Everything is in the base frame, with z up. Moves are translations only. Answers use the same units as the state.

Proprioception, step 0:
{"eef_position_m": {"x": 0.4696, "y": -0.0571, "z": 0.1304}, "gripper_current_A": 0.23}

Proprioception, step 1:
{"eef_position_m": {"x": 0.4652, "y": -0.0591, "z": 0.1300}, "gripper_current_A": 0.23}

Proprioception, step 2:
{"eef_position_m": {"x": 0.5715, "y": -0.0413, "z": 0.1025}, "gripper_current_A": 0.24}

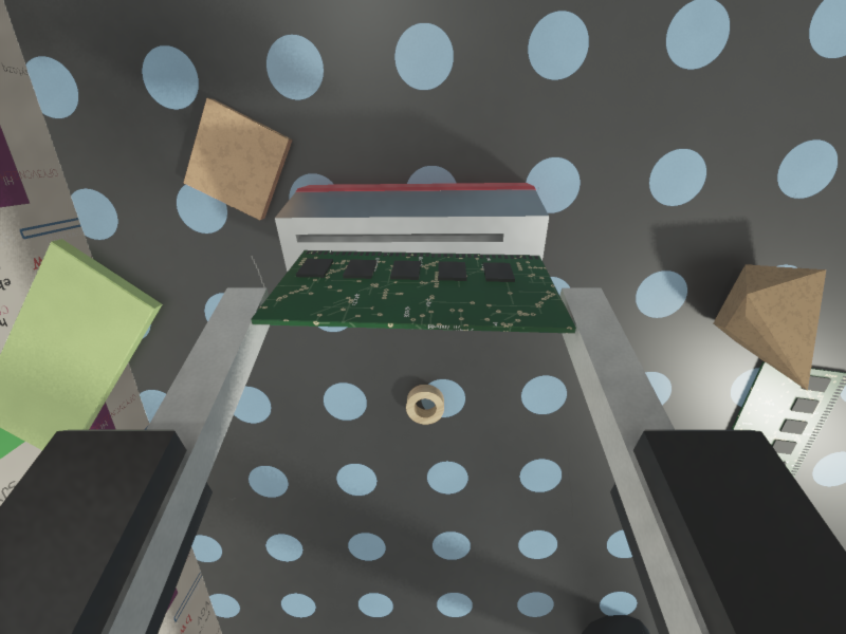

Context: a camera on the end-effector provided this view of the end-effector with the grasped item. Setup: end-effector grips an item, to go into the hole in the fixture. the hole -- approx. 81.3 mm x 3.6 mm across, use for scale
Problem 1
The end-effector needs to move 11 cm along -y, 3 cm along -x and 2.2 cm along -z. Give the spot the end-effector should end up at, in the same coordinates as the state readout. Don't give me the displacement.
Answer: {"x": 0.5415, "y": -0.1513, "z": 0.0805}

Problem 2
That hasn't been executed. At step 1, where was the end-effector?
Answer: {"x": 0.4652, "y": -0.0591, "z": 0.1300}
